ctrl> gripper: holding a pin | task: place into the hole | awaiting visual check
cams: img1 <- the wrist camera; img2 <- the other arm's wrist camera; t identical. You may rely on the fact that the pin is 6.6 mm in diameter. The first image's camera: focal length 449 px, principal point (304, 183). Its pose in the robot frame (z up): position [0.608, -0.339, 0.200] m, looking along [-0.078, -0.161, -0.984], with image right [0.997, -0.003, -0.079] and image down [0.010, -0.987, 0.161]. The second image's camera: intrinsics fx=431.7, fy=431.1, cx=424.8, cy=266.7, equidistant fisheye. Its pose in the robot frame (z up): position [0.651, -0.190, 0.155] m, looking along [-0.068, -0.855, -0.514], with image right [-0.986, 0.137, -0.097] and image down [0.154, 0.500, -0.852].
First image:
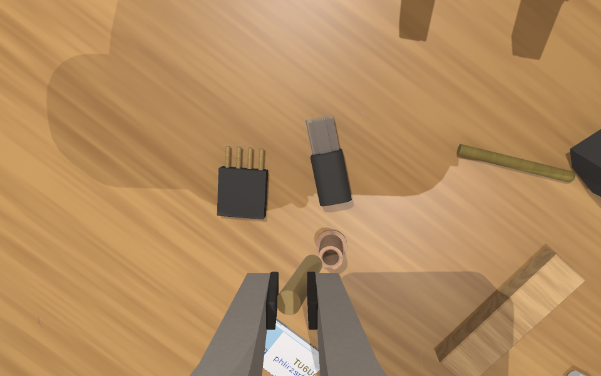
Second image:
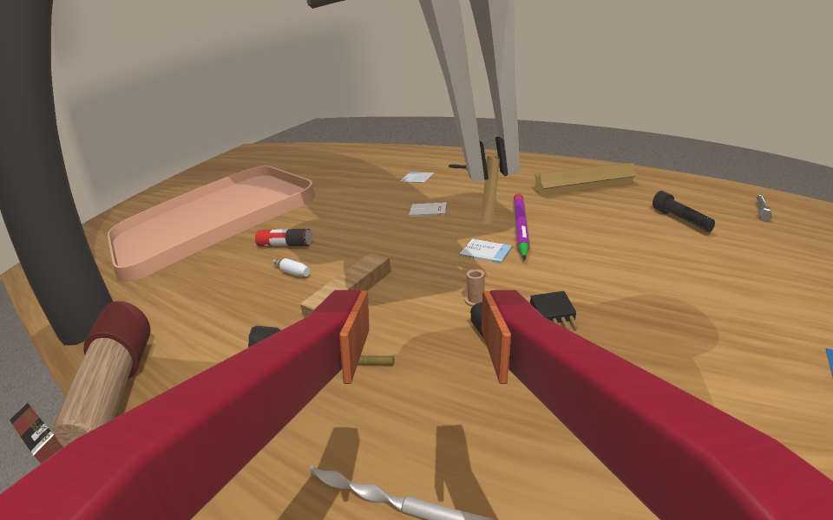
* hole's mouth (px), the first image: (330, 258)
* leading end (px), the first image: (312, 264)
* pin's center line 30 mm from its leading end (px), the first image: (292, 296)
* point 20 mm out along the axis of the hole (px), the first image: (329, 275)
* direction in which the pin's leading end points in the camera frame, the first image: [0.20, -0.11, 0.97]
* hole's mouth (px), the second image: (475, 273)
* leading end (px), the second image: (487, 220)
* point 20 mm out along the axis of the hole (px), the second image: (474, 243)
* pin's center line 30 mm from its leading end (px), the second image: (492, 167)
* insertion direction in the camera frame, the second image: [0.10, 0.85, 0.51]
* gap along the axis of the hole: 38.3 mm
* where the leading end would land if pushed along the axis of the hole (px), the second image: (488, 281)
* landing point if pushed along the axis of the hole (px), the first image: (318, 233)
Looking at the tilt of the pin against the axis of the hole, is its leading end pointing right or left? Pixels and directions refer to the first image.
right
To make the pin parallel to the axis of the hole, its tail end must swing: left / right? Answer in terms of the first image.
right
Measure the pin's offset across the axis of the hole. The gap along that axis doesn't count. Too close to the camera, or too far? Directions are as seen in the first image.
Too close.
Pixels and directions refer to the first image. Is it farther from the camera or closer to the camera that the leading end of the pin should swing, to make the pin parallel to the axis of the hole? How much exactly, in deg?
closer, 2 degrees
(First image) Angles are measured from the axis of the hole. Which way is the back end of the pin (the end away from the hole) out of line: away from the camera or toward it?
Toward it
